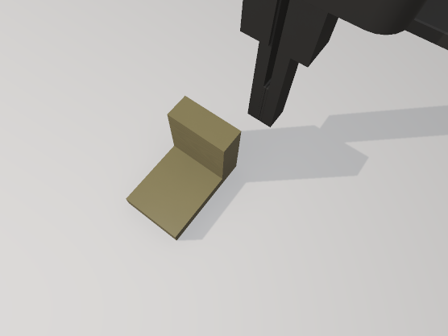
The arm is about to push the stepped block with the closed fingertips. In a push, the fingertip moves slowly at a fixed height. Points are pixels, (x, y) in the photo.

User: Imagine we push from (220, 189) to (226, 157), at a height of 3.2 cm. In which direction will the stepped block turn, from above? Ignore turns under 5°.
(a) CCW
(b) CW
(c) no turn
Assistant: a

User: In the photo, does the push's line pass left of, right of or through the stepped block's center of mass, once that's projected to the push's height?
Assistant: Right of it

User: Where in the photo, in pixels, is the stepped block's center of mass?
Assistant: (194, 159)
